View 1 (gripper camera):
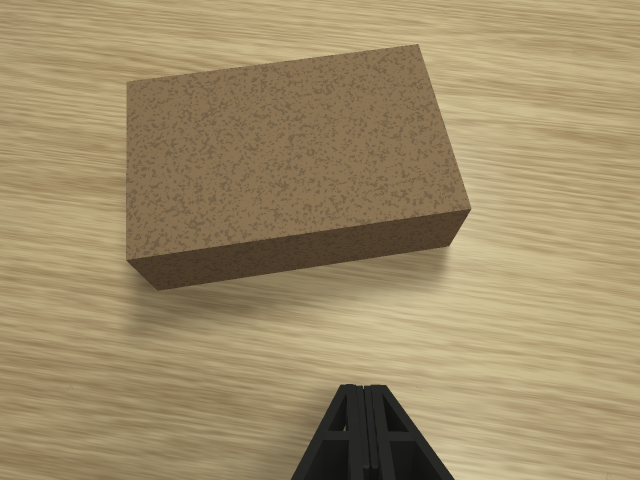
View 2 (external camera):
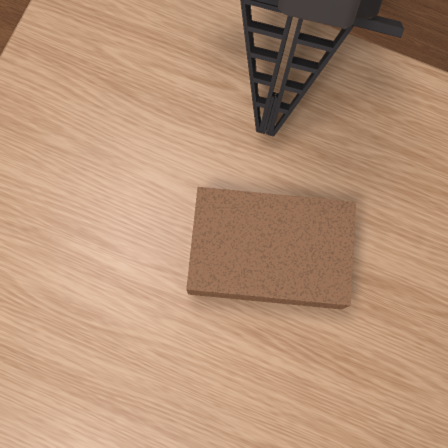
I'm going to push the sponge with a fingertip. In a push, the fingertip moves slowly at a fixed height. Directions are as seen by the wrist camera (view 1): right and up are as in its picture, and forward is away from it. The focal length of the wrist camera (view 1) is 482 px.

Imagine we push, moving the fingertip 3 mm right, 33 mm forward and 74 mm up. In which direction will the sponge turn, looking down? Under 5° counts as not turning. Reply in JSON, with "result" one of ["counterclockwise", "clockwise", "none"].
{"result": "counterclockwise"}

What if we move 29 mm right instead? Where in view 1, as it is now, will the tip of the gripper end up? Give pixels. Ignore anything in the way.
(468, 400)

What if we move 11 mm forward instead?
(359, 387)

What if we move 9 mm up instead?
(362, 367)
